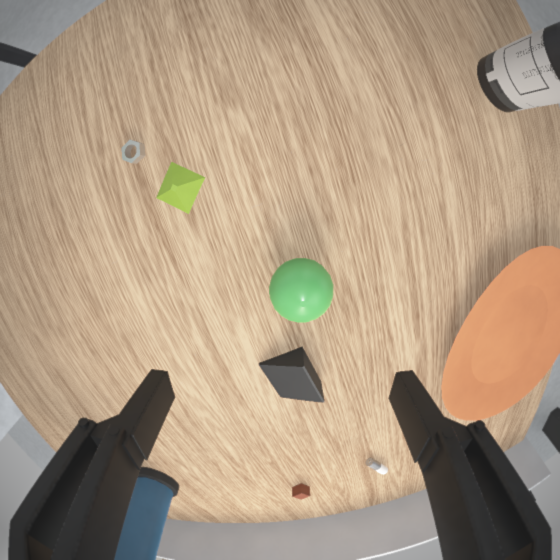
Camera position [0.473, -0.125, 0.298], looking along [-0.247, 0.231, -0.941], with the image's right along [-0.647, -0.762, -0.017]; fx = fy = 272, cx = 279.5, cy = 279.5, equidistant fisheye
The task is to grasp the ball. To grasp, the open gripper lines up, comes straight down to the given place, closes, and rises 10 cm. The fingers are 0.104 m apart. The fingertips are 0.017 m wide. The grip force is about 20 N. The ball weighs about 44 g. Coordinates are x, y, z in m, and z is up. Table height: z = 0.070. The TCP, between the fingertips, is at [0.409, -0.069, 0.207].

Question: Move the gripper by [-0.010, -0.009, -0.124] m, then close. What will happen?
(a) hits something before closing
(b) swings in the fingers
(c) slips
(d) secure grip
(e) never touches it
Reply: d

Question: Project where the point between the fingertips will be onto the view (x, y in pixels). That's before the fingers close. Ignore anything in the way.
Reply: [298, 291]

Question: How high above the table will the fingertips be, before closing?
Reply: 0.013 m
